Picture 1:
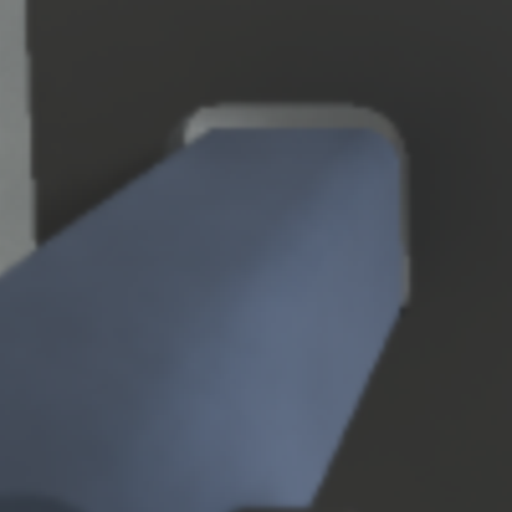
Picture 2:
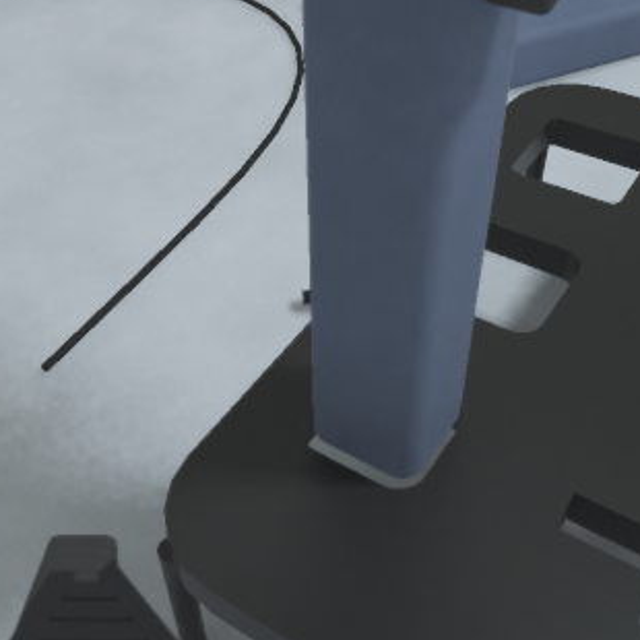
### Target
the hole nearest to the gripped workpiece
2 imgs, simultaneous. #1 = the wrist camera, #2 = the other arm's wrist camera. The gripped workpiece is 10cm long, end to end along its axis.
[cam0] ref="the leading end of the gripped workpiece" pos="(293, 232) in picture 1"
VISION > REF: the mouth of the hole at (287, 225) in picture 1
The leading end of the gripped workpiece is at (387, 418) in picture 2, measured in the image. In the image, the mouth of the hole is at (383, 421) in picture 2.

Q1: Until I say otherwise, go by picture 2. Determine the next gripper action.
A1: It's lined up and straight, so slide it straight in.

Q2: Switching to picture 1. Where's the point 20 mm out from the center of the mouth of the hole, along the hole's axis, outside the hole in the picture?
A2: (246, 272)

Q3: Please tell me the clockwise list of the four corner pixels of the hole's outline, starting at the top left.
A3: (162, 106), (406, 106), (409, 343), (170, 343)

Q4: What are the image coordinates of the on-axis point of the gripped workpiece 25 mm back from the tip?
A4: (241, 295)

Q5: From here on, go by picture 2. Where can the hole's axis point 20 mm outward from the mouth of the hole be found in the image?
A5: (387, 341)

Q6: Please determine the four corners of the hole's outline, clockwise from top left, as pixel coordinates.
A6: (360, 354), (473, 405), (409, 498), (290, 437)

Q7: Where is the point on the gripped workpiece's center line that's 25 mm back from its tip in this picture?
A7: (393, 314)

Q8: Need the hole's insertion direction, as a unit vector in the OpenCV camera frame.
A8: [0.05, 0.70, 0.72]

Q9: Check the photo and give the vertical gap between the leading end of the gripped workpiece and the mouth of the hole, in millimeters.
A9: 1.8

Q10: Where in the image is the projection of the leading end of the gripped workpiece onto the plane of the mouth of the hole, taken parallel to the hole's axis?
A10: (386, 425)

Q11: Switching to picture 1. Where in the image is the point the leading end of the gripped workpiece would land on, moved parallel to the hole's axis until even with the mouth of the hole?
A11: (296, 229)
